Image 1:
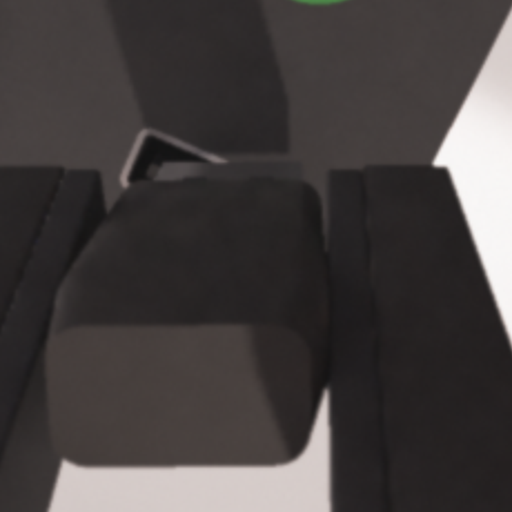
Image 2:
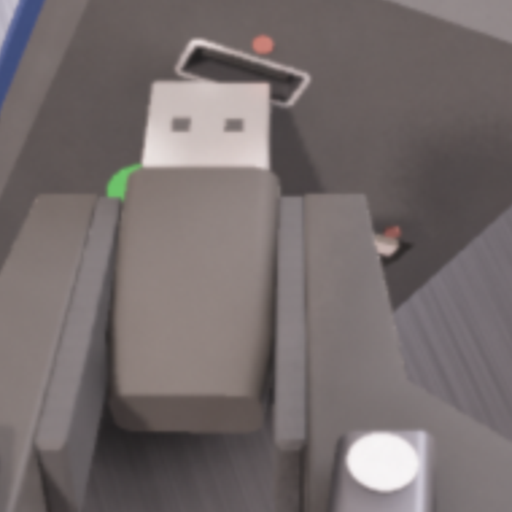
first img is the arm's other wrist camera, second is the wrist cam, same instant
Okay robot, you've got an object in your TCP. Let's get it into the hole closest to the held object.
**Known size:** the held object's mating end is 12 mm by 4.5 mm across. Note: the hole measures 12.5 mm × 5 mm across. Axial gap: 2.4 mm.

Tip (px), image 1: (233, 186)
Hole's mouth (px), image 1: (200, 185)
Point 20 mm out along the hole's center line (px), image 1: (167, 272)
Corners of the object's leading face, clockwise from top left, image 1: (162, 161), (304, 160), (304, 211), (164, 212)
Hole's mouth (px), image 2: (242, 74)
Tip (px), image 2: (212, 95)
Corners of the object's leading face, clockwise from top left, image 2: (152, 80), (269, 81), (270, 109), (157, 108)
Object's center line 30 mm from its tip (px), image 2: (191, 360)
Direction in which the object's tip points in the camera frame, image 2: [0.01, -0.78, 0.63]
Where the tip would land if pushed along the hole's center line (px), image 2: (213, 77)
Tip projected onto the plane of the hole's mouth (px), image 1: (236, 178)
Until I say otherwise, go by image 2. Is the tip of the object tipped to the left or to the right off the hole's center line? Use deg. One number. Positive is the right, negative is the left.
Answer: 0.0
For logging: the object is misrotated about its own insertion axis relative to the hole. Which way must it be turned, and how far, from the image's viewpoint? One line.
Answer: clockwise 24.9 degrees
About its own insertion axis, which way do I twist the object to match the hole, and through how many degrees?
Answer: Clockwise, through 24.9 degrees.
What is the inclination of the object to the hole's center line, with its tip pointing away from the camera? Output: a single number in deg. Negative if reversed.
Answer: 0.0
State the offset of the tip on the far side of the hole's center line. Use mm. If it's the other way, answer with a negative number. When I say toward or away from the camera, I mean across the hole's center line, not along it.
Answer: 0.9
